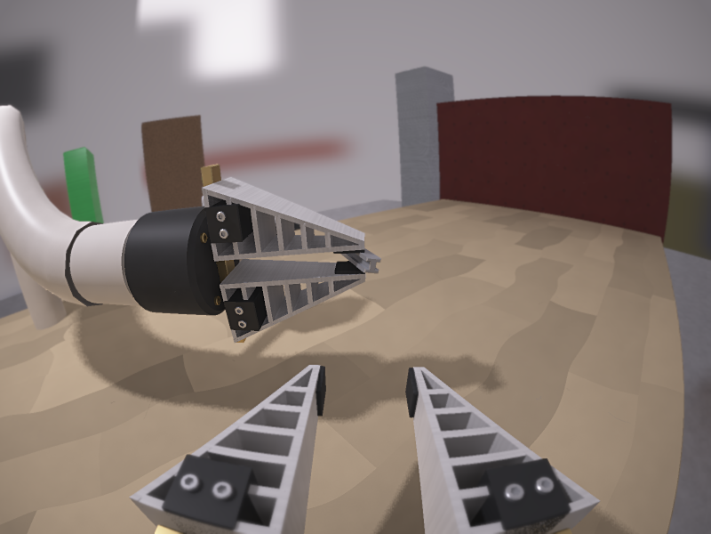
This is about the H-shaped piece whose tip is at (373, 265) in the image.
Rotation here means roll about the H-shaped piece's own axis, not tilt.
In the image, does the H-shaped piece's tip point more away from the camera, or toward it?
Toward

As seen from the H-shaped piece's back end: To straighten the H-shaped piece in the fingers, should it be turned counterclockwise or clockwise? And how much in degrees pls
Clockwise, 15 degrees
